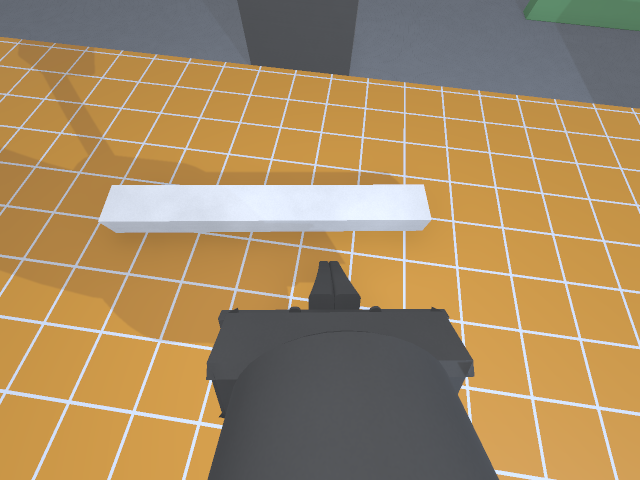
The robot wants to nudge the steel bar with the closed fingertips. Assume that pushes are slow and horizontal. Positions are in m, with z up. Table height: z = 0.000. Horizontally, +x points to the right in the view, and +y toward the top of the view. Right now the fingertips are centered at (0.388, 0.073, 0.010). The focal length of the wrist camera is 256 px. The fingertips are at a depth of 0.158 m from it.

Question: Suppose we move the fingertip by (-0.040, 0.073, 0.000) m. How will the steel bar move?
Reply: It slides, and turns counterclockwise by about 20° (seen from above).
